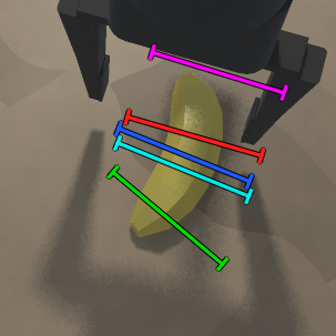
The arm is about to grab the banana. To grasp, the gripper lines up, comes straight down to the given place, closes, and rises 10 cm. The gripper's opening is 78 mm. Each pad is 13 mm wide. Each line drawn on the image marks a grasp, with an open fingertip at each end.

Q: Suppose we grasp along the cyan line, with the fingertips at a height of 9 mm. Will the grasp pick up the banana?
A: Yes
